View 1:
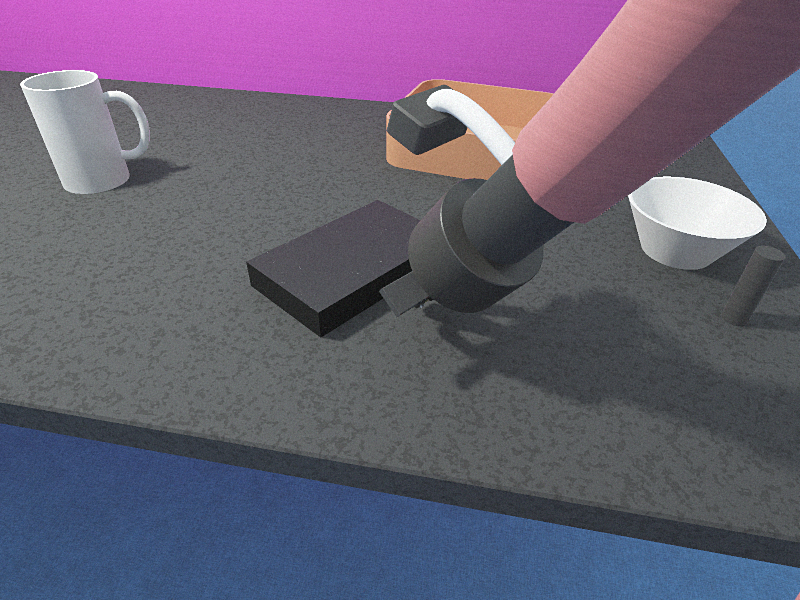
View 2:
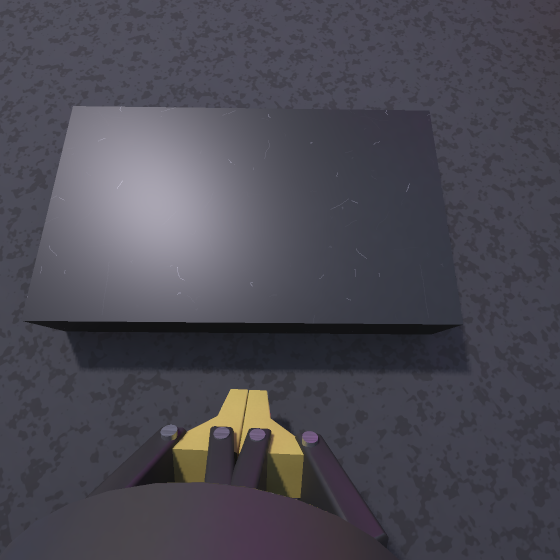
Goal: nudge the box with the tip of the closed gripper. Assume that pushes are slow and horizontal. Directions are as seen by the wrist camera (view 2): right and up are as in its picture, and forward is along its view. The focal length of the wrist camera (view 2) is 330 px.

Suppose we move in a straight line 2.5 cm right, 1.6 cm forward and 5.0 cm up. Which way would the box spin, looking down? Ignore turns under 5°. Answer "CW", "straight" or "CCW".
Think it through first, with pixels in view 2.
The push goes from (248, 408) to (312, 272).
In view 2, it goes mostly up.
The center of mass is at (250, 219).
The push's line passes right of the center of mass.
Pushing up, right of the center of mass, turns it counterclockwise.
Answer: CCW
